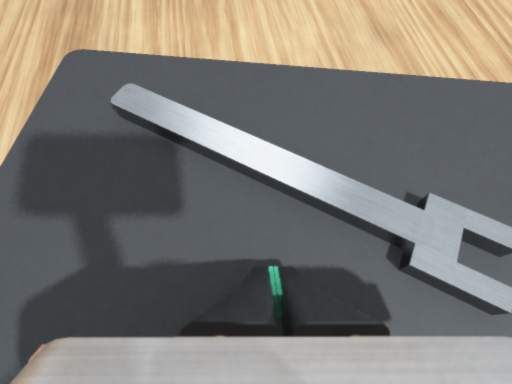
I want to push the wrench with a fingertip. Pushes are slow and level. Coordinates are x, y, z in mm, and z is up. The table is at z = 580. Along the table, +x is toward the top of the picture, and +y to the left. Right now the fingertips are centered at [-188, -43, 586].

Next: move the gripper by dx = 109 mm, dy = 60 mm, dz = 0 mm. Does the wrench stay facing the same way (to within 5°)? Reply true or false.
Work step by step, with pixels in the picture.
The push goes from [272, 276] to [164, 86].
In the picture, it goes mostly up.
The center of mass is at [304, 180].
The push's line passes left of the center of mass.
Pushing up, left of the center of mass, turns it clockwise.
Answer: false

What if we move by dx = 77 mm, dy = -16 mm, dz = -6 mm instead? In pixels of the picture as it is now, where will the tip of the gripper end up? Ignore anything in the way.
[297, 138]

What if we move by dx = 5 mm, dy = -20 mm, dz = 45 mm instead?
[352, 227]

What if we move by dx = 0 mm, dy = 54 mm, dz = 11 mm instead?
[132, 269]
